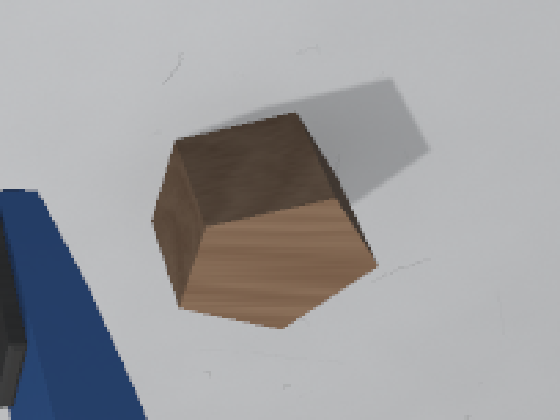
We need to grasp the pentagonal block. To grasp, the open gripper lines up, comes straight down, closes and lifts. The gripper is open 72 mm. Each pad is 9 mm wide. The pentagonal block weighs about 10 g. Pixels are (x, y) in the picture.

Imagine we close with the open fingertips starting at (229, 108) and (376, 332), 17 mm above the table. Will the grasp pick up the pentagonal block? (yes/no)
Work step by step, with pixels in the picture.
Way in: clear.
The fingers overlap it by 4 mm from their tips.
Width at the pads: 28 mm
Once gripped, the pads press on it about 20° from head-on.
Weight: about 10 g
Center of mass: (258, 222), 8 mm horizontally from the middle of where it's gripped
The pads can hold that.
Answer: yes
